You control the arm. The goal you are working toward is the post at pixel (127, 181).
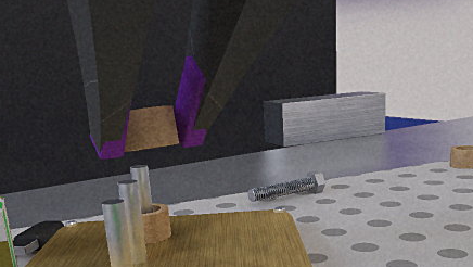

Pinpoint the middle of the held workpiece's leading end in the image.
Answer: (148, 148)
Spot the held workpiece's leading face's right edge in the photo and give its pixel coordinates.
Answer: (179, 143)
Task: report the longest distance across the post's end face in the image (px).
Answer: 20
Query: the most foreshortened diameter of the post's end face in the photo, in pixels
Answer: 4
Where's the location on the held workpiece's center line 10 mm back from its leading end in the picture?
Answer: (143, 118)
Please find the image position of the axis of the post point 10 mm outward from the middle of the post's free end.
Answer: (124, 155)
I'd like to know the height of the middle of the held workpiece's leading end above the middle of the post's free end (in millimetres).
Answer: 14.5
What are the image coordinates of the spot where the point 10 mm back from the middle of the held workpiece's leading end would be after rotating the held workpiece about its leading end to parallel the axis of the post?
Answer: (145, 118)
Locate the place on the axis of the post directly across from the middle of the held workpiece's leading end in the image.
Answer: (122, 143)
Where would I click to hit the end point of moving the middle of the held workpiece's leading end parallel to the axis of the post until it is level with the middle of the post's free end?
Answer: (153, 189)
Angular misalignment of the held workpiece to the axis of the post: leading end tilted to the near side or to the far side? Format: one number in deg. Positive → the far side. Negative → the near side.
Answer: -8
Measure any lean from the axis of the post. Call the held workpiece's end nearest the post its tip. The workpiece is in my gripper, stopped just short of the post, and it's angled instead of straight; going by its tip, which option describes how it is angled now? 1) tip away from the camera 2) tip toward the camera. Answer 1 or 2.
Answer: 2
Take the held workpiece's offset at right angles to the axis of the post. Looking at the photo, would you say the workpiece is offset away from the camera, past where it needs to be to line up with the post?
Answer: No
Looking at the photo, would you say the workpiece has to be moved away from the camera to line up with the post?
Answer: Yes
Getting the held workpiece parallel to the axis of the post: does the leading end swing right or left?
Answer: Left
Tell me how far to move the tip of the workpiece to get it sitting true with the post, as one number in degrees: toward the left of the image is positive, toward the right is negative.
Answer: 4°
